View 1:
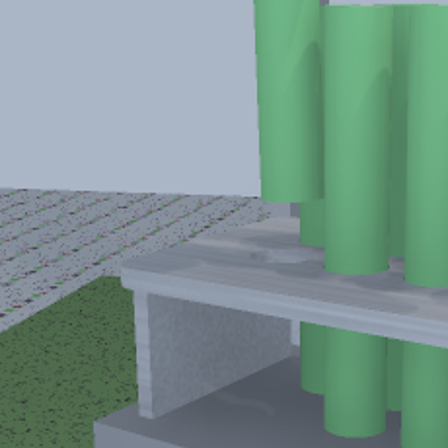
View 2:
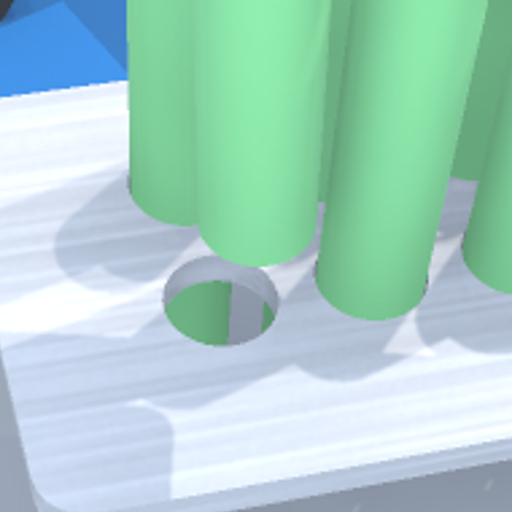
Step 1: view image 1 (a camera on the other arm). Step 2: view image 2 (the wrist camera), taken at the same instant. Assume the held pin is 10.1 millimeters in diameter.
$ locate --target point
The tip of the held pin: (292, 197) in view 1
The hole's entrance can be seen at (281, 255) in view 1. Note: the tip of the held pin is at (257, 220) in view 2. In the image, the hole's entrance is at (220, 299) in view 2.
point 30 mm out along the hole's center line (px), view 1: (279, 69)
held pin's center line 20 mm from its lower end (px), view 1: (288, 69)
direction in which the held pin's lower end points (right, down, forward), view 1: [0.05, 0.97, 0.25]
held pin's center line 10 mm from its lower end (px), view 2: (259, 129)
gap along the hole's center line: 10.0 mm
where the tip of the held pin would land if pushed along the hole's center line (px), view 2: (250, 300)
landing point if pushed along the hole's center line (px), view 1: (293, 258)
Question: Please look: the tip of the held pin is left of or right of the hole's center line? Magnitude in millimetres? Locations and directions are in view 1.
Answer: 1.9 mm right
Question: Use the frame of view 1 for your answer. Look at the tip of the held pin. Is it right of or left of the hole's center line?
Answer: right
